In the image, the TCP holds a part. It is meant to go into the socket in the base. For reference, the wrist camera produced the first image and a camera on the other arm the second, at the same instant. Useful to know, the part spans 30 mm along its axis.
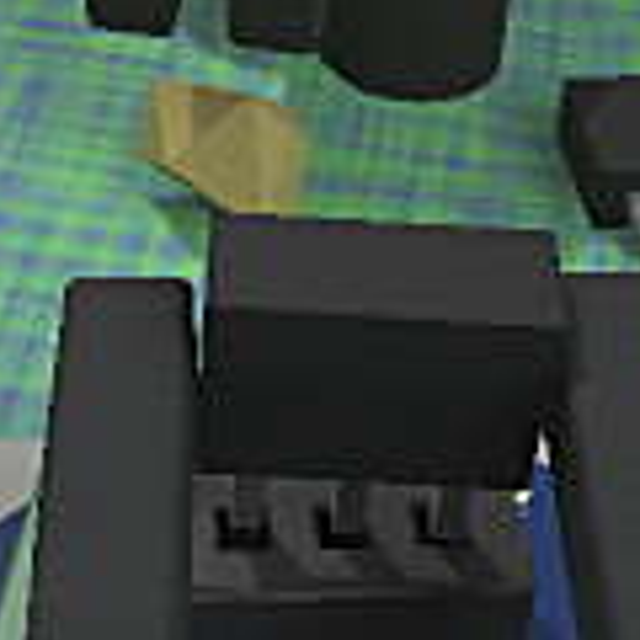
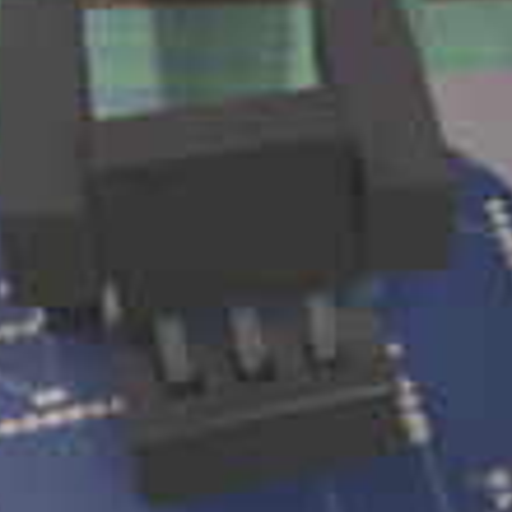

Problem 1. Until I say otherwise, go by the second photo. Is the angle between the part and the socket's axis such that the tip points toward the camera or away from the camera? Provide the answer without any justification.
toward
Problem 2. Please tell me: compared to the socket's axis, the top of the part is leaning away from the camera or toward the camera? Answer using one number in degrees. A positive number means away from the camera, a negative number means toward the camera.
8
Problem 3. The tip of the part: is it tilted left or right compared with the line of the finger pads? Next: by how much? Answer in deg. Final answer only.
right, 5°
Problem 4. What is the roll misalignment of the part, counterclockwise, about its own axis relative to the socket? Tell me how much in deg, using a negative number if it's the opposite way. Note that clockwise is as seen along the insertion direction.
-5
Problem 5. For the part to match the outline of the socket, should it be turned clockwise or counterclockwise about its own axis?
counterclockwise
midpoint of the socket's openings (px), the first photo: (342, 525)
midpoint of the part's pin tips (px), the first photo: (344, 521)
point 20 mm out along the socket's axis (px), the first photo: (360, 336)
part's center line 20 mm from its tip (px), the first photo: (371, 359)
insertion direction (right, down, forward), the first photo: [-0.04, 0.87, 0.49]
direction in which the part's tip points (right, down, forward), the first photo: [-0.06, 0.79, 0.61]
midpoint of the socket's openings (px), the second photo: (254, 366)
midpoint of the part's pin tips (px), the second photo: (252, 363)
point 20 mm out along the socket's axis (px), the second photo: (236, 231)
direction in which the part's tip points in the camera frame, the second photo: [0.08, 0.75, 0.66]
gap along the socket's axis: 0.5 mm
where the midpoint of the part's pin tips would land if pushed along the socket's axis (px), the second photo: (253, 367)
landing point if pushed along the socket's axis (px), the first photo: (344, 525)
